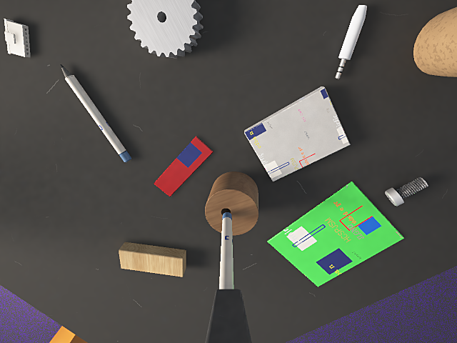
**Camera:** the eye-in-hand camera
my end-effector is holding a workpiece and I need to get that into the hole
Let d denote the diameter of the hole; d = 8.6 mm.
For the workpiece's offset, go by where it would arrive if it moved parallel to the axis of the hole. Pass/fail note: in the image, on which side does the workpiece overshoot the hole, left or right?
Right
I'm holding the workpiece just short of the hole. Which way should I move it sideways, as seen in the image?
Left.
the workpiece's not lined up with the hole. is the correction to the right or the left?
to the left
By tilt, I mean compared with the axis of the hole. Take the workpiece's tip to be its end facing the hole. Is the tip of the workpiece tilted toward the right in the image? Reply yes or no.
no
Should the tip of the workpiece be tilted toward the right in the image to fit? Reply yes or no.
yes
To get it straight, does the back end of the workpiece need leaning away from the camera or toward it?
Away from the camera
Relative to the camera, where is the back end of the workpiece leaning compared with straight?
Toward the camera
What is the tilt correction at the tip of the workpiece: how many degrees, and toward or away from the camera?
5.6° toward the camera
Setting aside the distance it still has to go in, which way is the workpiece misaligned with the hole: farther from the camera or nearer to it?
Farther
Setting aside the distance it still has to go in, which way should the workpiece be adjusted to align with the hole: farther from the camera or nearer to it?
Nearer
